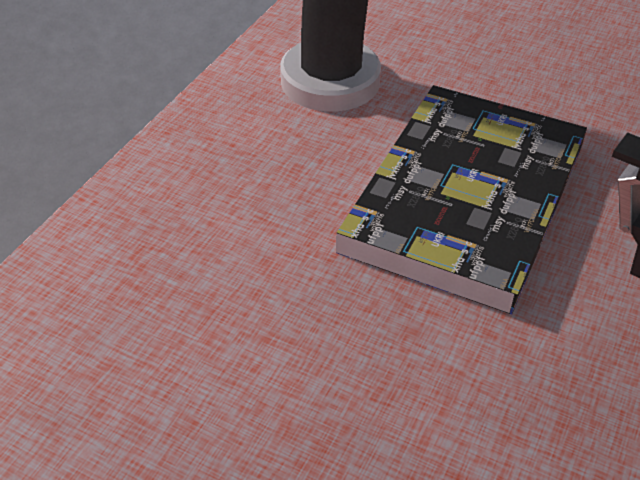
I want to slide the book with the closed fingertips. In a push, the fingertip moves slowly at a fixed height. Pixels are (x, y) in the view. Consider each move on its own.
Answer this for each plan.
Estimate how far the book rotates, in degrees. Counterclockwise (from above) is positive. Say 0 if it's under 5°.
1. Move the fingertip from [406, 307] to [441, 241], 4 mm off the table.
0
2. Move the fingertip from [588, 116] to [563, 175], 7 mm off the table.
-16
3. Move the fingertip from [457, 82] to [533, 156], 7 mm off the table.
-22
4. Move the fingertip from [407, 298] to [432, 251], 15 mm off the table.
0
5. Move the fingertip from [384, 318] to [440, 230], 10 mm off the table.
0
